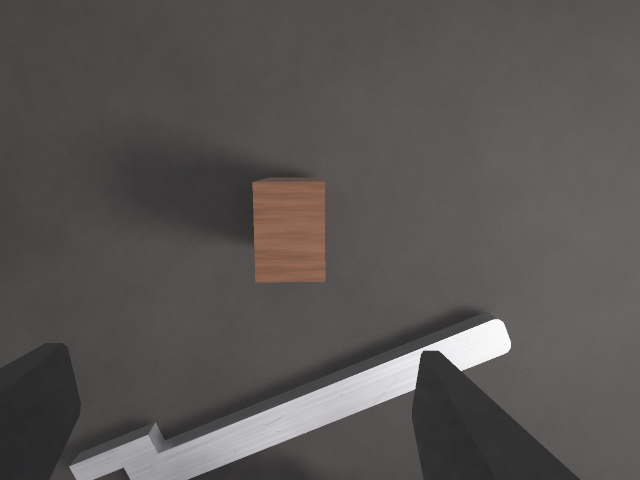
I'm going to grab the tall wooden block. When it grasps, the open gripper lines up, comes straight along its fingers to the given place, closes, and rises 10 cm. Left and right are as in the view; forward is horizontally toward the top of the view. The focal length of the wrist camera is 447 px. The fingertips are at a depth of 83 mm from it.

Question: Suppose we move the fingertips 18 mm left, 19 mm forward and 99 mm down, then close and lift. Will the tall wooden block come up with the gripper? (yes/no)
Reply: no

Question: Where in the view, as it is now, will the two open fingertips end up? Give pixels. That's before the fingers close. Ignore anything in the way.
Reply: (154, 214) and (314, 219)

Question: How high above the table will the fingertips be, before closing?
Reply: 23 mm
